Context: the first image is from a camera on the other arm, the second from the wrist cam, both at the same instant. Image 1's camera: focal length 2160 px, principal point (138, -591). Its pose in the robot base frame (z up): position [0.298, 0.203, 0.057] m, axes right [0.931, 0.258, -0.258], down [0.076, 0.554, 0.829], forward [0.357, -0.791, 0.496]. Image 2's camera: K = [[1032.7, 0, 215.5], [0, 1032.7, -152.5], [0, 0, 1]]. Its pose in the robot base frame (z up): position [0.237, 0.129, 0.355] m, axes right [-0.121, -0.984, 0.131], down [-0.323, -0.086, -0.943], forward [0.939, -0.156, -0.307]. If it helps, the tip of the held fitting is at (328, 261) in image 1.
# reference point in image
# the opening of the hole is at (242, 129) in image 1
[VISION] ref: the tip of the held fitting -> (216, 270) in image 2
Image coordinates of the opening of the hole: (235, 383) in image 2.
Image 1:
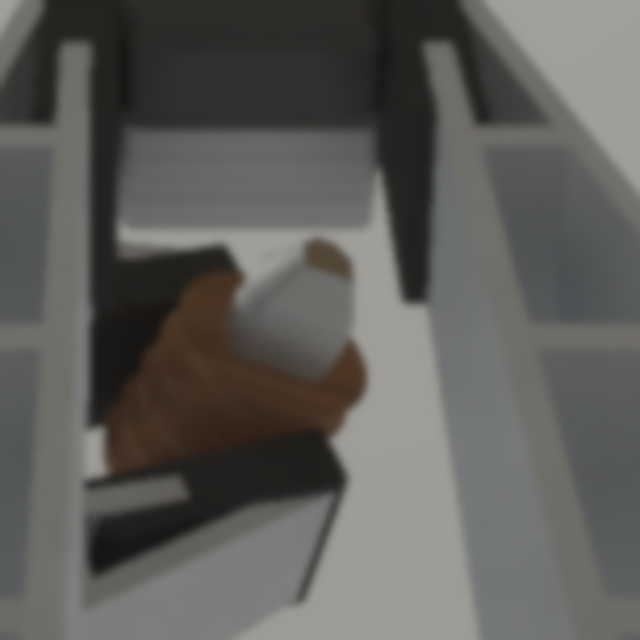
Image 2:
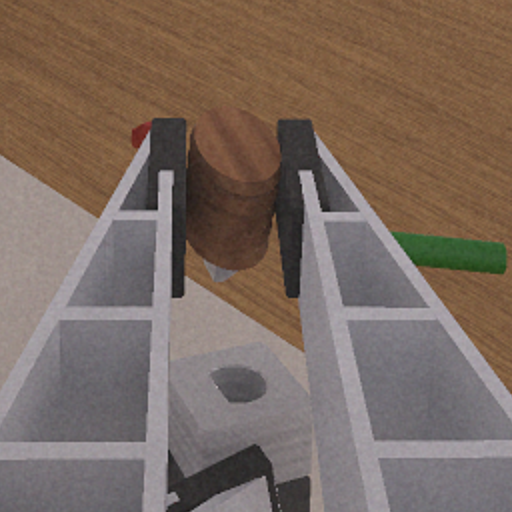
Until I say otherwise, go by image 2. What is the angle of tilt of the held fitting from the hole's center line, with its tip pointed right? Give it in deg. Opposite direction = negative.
-5.4
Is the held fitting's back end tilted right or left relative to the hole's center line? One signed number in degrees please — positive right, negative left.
5.4
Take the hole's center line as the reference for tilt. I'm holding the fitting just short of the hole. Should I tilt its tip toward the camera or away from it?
Toward the camera.
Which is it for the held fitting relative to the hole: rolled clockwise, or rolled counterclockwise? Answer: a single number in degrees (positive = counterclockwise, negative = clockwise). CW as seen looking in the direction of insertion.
2.9
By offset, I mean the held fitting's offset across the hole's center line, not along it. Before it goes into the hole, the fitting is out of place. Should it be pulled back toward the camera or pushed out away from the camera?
Pulled back
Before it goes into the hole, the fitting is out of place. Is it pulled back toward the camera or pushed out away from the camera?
Pushed out
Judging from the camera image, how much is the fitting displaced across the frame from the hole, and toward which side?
4.3 mm toward the left
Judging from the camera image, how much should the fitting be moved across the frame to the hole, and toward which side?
4.3 mm toward the right
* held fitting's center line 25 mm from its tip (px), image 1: (217, 429)
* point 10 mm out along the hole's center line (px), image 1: (239, 202)
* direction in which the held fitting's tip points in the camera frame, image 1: [0.40, -0.82, -0.40]
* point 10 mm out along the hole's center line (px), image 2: (237, 330)
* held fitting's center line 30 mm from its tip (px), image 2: (235, 152)
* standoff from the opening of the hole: 17.4 mm
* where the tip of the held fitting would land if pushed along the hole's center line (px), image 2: (213, 359)
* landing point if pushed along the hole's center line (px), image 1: (337, 135)
